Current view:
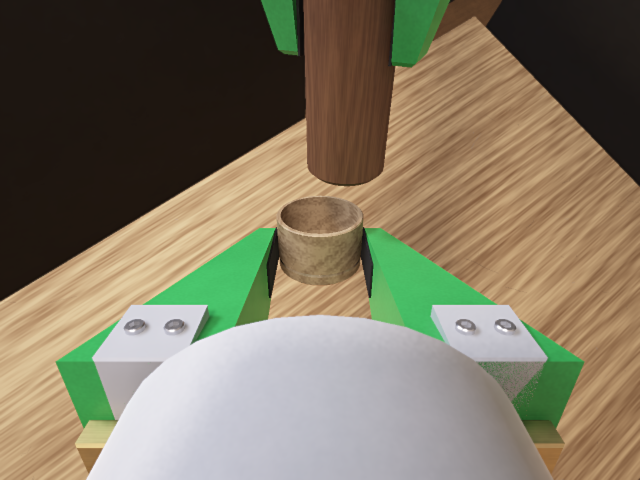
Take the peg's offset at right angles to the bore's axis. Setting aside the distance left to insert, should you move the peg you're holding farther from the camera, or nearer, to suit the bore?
Farther
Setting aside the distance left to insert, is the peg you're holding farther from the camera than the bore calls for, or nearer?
Nearer
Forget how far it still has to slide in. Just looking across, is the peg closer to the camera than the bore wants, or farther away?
closer
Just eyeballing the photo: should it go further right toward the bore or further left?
It should go further left.
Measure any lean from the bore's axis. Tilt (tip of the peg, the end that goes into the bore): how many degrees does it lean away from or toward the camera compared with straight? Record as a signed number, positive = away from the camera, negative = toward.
6°
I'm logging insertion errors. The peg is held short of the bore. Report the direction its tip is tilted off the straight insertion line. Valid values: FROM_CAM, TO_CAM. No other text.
FROM_CAM
